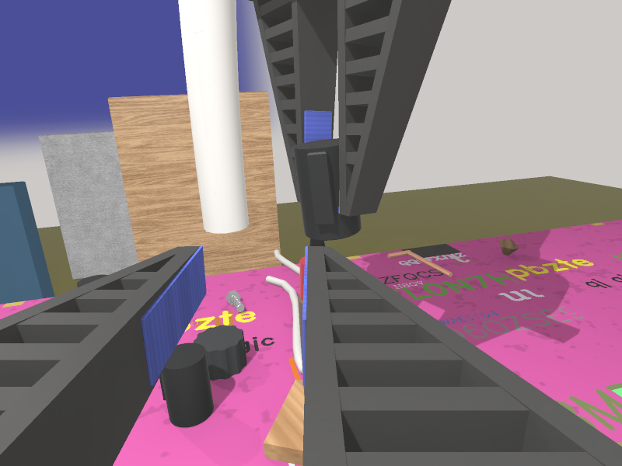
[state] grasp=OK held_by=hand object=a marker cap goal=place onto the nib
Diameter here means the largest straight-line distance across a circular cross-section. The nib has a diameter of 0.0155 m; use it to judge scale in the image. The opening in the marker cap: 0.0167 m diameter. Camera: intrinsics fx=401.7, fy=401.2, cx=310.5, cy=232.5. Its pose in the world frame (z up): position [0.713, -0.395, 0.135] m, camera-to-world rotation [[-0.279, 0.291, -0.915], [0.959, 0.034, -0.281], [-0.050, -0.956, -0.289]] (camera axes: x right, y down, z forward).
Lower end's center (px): (332, 230)
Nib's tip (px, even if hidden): (316, 235)
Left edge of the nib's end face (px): (310, 235)
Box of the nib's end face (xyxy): [310, 233, 322, 237]
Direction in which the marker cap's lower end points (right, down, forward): [0.12, 0.93, 0.34]
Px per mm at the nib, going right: 2.7
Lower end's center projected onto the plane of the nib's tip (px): (333, 238)
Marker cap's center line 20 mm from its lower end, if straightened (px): (330, 175)

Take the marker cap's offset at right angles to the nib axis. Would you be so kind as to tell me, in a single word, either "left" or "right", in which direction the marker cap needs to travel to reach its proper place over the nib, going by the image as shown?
left

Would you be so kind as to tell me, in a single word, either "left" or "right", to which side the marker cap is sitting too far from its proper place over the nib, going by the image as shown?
right

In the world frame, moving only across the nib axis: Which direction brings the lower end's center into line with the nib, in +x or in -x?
-x

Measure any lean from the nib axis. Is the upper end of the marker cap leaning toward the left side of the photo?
Yes

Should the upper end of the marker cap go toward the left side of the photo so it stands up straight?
No

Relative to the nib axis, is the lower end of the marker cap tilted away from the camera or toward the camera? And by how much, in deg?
3° away

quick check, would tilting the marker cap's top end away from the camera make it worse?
no

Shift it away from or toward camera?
Away

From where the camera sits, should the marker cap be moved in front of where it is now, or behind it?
behind

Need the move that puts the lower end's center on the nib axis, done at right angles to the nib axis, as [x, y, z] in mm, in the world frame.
[-3.2, -7.1, 0.0]

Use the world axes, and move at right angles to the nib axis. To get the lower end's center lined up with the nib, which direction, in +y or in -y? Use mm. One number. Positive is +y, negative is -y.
-7

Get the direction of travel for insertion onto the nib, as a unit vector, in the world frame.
[0.00, 0.00, -1.00]
